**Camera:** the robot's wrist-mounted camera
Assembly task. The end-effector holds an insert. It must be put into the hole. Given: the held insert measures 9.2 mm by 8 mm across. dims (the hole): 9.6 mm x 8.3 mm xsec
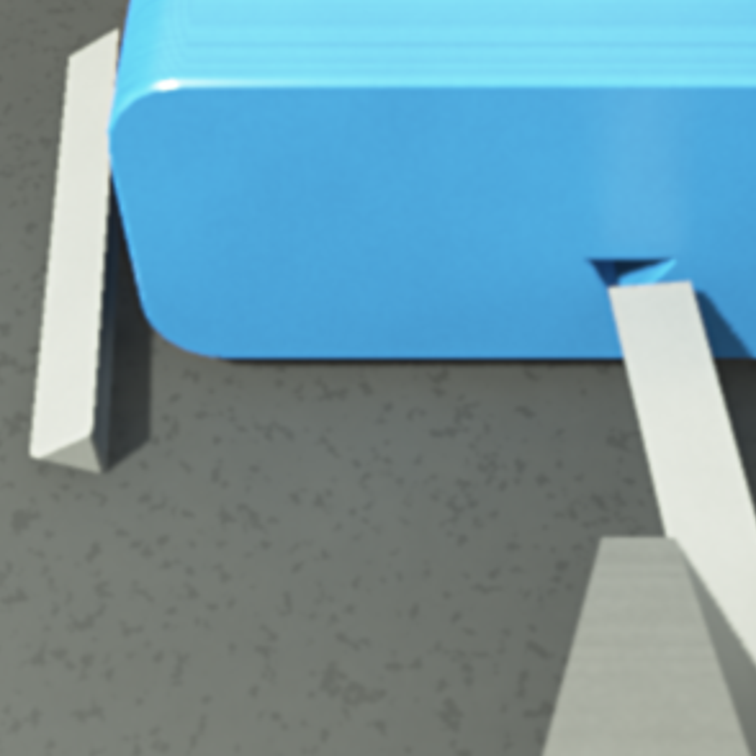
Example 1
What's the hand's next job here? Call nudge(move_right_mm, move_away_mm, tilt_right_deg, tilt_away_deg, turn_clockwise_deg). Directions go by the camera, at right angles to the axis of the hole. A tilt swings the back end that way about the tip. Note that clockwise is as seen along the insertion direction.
nudge(-1.6, -1.0, -5, -5, 0)
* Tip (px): (644,296)
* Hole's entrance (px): (627,278)
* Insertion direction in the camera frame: [0.00, -0.82, 0.58]
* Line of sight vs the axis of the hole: 47°
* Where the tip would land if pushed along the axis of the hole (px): (642,282)
